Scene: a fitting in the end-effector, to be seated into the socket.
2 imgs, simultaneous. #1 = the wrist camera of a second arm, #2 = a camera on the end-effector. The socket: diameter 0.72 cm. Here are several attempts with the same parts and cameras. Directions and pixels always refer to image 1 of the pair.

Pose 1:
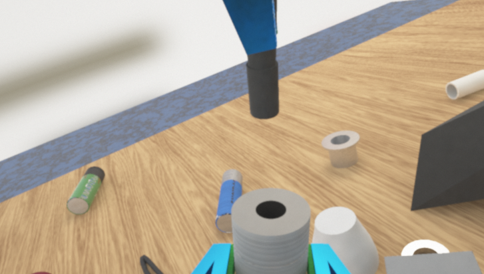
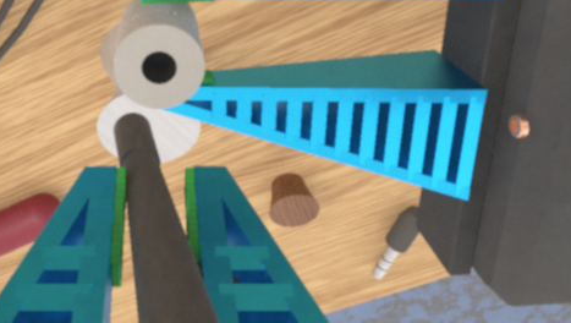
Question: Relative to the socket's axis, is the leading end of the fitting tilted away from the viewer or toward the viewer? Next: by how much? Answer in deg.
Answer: 9° away
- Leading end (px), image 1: [264, 112]
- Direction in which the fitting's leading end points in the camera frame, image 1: [0.04, 0.80, 0.60]

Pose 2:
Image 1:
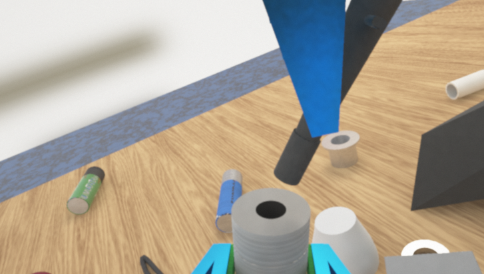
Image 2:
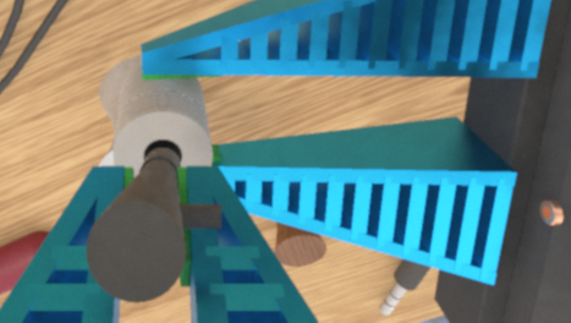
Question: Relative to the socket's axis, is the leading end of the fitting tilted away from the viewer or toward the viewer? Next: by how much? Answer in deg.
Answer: 4° toward
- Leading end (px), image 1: [286, 177]
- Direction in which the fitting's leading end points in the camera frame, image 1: [-0.39, 0.84, 0.38]

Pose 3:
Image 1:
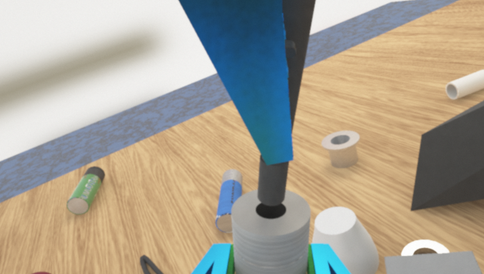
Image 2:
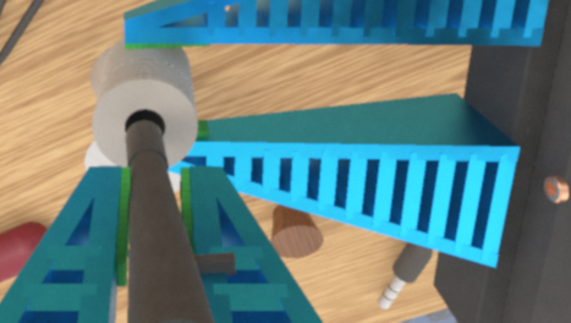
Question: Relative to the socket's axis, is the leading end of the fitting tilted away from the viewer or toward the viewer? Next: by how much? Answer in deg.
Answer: 5° away
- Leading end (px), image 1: [270, 197]
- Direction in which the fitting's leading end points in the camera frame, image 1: [-0.07, 0.84, 0.54]

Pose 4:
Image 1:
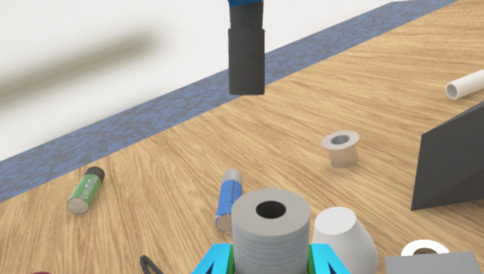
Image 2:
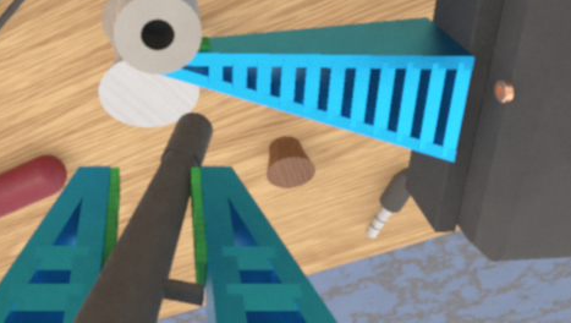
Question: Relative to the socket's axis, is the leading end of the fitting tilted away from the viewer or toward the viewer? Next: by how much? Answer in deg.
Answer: 15° toward
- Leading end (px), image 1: [246, 94]
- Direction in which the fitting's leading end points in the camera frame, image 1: [-0.01, 0.98, 0.22]

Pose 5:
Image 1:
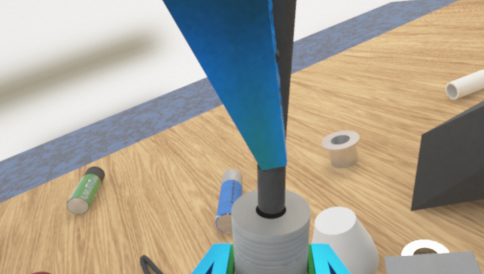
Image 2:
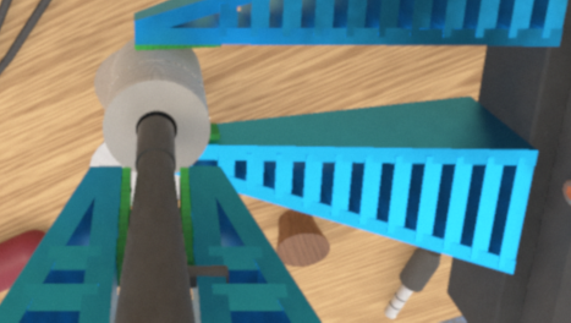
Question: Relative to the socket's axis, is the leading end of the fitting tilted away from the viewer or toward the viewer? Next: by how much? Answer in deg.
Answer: 0°
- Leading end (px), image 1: [271, 206]
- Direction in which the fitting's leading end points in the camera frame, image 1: [0.00, 0.89, 0.47]

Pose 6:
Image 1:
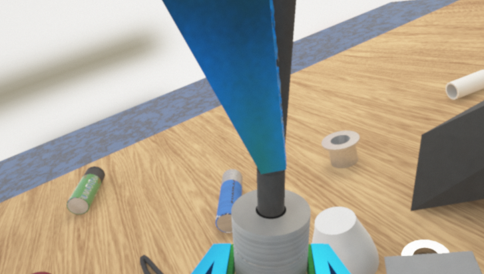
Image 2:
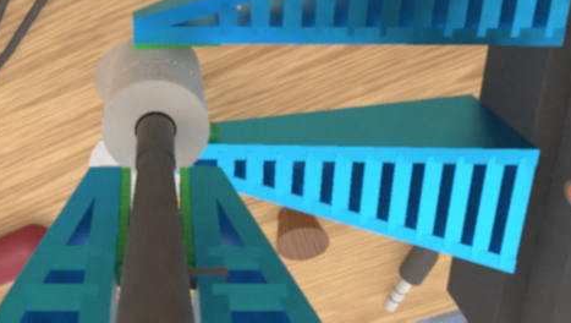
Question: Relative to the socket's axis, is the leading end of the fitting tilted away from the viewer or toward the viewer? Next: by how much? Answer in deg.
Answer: 0°
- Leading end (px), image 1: [270, 208]
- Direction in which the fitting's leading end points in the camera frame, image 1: [0.00, 0.88, 0.47]
